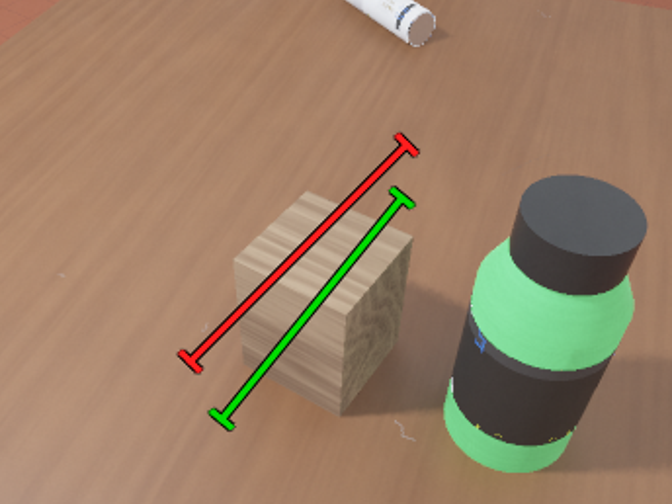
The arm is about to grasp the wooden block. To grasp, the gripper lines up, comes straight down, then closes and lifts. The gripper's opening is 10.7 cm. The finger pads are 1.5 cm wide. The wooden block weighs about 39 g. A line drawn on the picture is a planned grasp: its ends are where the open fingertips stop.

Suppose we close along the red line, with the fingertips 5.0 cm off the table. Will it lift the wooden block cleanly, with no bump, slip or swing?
No
